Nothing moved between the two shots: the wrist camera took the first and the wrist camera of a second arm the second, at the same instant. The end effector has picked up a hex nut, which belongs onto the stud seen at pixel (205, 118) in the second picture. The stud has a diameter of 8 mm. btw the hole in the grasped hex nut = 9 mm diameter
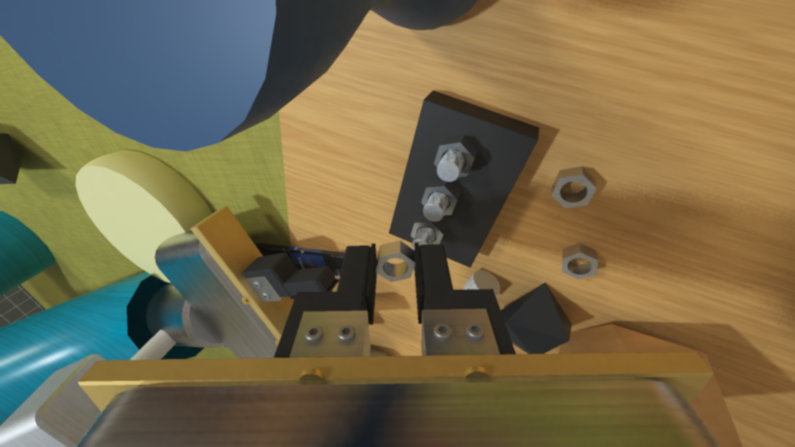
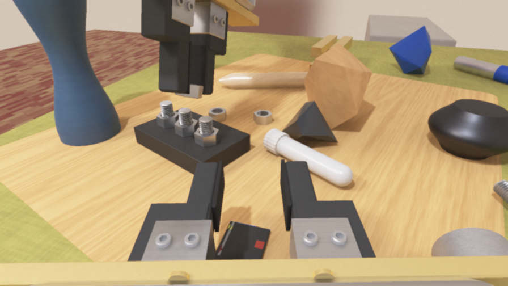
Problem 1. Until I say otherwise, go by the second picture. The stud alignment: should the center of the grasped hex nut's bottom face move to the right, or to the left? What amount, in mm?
8.2 mm right
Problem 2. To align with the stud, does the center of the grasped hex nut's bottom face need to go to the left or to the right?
right
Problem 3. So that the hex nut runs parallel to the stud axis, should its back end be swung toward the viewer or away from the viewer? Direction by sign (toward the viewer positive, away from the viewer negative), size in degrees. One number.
16.9
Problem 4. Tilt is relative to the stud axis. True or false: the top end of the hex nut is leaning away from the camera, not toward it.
True
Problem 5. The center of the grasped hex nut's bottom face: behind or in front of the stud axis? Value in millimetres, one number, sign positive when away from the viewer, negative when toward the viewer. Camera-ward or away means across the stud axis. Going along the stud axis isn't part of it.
-0.5
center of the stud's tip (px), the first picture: (420, 247)
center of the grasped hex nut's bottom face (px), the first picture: (395, 254)
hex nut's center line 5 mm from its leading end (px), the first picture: (395, 264)
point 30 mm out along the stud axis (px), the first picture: (393, 301)
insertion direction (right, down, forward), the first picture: [0.35, -0.56, 0.75]
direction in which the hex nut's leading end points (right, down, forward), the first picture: [-0.01, -0.60, 0.80]
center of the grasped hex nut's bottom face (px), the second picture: (188, 96)
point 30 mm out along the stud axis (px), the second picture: (201, 66)
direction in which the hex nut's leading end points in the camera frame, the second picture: [-0.16, 0.97, 0.20]
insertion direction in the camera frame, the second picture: [-0.01, 0.86, 0.51]
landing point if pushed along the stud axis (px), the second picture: (191, 120)
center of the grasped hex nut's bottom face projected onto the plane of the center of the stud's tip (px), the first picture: (408, 232)
